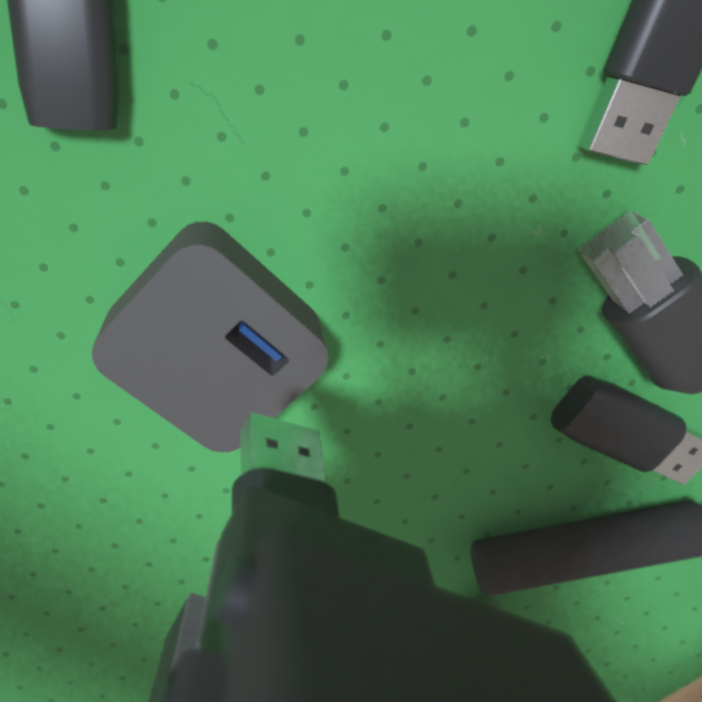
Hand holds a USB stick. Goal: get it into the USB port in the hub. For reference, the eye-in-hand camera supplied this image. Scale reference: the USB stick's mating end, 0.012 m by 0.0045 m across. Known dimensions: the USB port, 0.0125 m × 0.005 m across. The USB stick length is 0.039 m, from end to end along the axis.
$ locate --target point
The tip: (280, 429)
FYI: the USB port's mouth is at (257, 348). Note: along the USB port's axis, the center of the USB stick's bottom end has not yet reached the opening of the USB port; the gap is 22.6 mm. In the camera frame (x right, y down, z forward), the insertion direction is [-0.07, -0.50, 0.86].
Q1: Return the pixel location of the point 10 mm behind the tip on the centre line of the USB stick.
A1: (283, 479)

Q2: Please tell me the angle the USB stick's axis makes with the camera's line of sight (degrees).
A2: 46.9 degrees

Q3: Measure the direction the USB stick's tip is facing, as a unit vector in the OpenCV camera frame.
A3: [-0.08, -0.68, 0.73]

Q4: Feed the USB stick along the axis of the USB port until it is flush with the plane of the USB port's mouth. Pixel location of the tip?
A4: (274, 361)

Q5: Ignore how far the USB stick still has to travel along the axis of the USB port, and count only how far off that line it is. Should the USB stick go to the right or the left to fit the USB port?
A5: It should go to the left.

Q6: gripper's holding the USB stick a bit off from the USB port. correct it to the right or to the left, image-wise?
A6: to the left

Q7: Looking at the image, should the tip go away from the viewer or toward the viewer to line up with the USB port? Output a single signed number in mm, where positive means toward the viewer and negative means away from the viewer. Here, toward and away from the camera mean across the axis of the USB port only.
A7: 2.9

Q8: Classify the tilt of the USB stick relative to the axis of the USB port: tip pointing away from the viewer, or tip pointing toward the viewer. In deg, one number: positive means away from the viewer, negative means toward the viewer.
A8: -12.4

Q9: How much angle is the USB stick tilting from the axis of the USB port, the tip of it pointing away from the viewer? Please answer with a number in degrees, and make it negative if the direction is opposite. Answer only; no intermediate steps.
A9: -12.4

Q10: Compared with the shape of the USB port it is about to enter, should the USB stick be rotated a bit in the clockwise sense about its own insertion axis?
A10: Yes

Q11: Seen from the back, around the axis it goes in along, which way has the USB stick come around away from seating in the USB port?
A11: Counterclockwise

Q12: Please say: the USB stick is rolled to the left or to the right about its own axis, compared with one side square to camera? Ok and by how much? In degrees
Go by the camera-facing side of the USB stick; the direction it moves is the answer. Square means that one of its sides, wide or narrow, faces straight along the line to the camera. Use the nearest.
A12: right, 27.1 degrees
